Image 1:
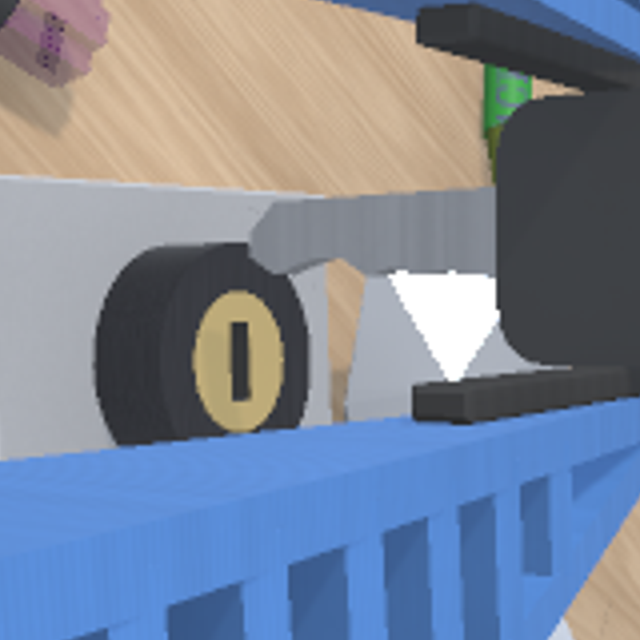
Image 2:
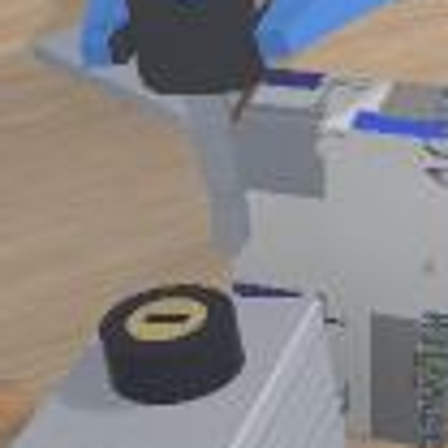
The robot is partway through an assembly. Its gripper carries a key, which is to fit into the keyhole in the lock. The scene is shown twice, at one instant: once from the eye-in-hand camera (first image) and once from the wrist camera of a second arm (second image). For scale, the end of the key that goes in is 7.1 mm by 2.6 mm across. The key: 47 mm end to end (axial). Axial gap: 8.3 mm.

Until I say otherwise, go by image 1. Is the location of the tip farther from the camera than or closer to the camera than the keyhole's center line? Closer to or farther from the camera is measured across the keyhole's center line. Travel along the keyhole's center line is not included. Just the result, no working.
closer
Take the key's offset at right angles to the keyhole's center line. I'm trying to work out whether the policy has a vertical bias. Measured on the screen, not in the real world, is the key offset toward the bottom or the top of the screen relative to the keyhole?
Top
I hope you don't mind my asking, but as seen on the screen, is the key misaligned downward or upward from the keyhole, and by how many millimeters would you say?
Upward, 10 mm
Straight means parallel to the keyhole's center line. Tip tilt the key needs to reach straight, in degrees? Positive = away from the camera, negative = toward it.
-5°
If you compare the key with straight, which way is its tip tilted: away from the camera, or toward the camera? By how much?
Away from the camera, 5 degrees
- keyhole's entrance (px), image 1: (239, 361)
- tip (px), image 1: (260, 244)
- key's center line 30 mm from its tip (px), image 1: (538, 231)
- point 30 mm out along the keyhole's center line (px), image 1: (511, 362)
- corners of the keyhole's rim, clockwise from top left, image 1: (228, 322), (248, 321), (251, 399), (231, 402)
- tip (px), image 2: (231, 254)
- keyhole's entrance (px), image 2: (166, 318)
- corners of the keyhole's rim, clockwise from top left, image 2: (148, 313), (190, 315), (184, 324), (142, 322)
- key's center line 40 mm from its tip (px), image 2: (191, 12)
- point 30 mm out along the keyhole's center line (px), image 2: (128, 148)
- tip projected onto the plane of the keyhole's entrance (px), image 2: (240, 300)
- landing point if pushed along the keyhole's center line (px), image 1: (191, 248)
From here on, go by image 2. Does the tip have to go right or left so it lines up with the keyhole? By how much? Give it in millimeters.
left, 12 mm
